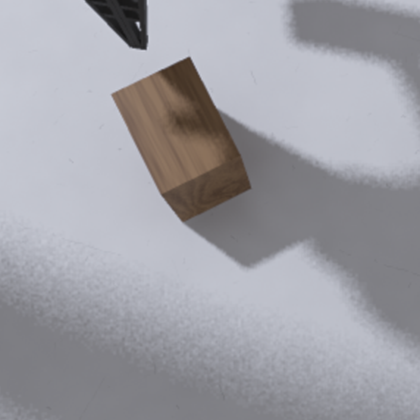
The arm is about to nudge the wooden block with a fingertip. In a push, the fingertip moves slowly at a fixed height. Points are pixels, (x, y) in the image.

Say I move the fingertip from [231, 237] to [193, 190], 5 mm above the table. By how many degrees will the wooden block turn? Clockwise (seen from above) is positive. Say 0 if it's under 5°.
26
